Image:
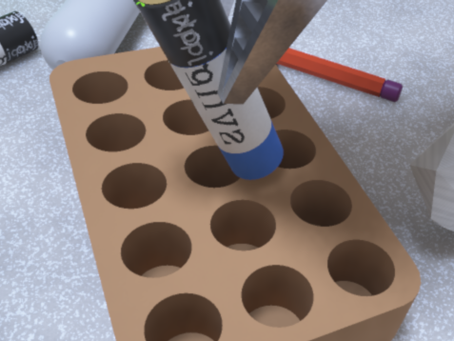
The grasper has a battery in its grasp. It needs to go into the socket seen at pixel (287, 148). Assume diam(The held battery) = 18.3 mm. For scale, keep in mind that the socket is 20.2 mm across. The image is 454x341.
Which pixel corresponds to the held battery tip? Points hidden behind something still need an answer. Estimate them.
(257,158)

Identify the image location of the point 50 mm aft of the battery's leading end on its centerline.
(195,34)

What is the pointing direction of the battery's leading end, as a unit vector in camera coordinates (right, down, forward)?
[0.26, 0.51, 0.82]

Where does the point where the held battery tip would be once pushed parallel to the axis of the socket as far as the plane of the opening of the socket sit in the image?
(256,167)

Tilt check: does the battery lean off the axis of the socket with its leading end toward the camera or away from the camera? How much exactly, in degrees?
Away, 8°

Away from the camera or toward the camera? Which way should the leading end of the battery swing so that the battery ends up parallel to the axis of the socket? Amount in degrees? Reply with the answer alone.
Toward, 8°

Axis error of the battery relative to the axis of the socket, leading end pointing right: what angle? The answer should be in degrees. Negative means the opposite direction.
20

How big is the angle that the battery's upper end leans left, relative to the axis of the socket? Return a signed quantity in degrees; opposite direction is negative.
20

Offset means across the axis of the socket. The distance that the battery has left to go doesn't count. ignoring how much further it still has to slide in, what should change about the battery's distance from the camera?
make it farther

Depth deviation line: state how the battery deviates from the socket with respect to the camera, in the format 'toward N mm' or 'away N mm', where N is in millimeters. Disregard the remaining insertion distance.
toward 10.9 mm

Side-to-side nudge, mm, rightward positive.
10.1 mm

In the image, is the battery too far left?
Yes
